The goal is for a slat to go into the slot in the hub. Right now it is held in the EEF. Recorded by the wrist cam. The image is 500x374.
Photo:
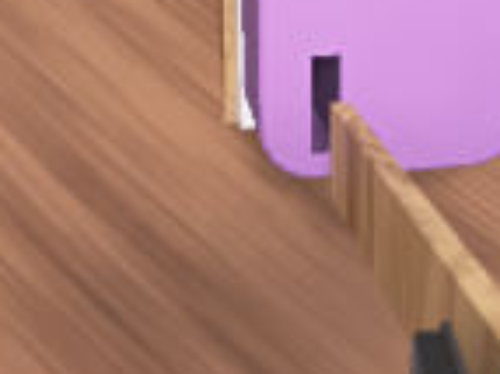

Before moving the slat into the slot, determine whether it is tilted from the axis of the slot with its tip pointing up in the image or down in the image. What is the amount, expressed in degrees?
0.0°

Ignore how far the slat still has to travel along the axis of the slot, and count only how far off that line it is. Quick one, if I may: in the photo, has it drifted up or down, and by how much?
Down, 5.3 mm

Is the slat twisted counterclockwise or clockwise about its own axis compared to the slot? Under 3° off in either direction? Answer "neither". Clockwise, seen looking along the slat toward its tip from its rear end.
neither

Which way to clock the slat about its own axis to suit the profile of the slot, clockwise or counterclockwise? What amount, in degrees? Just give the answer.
0.0°

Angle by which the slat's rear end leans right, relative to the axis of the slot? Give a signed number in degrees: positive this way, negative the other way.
0.0
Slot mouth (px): (326, 104)
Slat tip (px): (340, 147)
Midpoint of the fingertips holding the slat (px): (472, 349)
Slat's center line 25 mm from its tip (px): (369, 193)
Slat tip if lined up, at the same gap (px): (336, 120)
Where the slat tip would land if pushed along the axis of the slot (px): (329, 130)
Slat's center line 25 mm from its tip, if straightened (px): (369, 193)
